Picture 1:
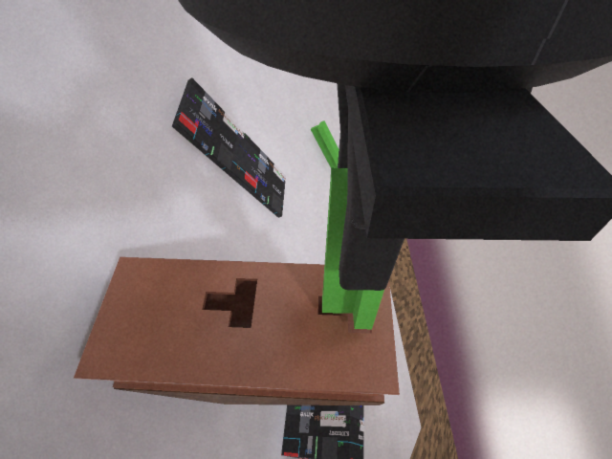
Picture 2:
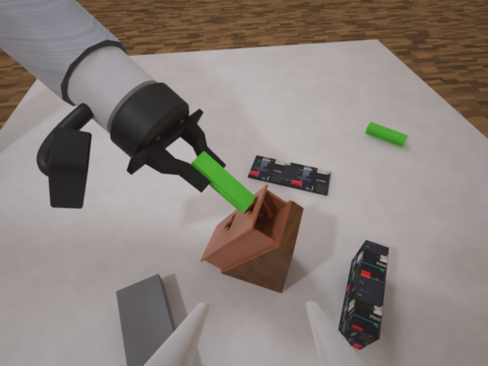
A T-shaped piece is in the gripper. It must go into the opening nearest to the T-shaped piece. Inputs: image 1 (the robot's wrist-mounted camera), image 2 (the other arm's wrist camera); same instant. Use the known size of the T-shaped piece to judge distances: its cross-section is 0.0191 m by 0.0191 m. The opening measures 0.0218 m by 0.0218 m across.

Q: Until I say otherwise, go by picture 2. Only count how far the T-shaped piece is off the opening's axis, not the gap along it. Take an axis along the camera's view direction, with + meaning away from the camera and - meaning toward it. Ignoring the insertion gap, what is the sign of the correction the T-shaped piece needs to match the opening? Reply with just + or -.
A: +

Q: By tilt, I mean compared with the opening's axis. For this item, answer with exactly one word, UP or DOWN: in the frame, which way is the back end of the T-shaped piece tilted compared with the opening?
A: UP

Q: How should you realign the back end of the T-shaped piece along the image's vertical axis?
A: Tilt it down

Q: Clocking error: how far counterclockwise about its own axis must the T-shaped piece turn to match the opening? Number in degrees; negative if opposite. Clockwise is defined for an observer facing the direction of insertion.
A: -2

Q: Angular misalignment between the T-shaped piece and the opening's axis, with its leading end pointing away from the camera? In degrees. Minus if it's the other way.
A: -6

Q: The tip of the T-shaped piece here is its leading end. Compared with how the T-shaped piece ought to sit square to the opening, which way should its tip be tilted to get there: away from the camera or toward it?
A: Away from the camera
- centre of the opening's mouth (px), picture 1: [344, 306]
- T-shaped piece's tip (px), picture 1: [345, 307]
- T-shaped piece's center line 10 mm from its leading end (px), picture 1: [347, 293]
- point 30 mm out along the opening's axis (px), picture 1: [351, 276]
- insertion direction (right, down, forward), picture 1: [0.01, 0.52, 0.86]
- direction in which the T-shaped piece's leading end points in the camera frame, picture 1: [0.00, 0.67, 0.74]
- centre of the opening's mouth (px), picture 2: [250, 207]
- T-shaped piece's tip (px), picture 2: [246, 206]
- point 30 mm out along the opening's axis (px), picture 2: [224, 191]
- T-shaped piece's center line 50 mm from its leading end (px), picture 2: [207, 172]
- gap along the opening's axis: 0.41 cm
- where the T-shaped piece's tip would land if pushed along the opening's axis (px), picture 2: [249, 208]
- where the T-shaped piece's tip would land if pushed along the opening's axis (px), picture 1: [344, 310]
